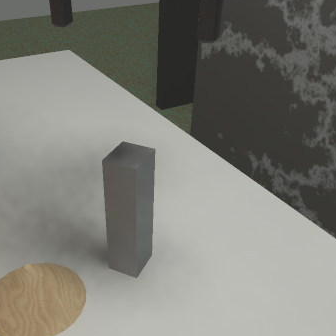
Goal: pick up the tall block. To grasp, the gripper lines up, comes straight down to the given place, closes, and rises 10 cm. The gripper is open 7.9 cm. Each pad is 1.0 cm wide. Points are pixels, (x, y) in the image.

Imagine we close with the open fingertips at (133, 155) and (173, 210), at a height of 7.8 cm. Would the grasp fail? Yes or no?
Yes
